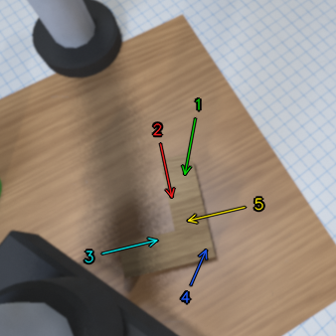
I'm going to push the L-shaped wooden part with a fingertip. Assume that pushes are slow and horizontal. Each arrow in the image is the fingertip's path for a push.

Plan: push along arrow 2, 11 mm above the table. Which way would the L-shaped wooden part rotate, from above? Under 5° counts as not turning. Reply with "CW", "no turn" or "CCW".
no turn

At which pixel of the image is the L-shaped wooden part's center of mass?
[176, 223]

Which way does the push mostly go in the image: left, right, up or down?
down

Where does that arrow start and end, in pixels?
From [160, 143] to [171, 196]
